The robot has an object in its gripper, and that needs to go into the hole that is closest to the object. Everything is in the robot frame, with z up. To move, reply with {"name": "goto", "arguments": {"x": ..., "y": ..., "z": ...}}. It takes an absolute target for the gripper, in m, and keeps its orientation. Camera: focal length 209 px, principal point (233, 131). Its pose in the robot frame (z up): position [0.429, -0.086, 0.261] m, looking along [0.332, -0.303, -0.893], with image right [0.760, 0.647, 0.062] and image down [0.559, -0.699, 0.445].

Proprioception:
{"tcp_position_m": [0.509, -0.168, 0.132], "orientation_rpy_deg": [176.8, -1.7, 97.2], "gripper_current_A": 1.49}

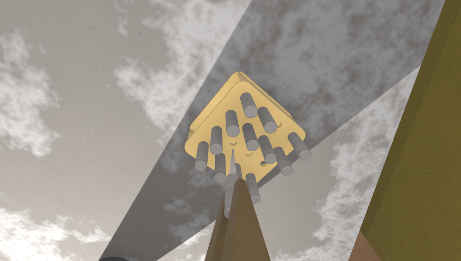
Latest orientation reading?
[176.8, -1.7, 97.2]
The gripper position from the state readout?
[0.509, -0.168, 0.132]
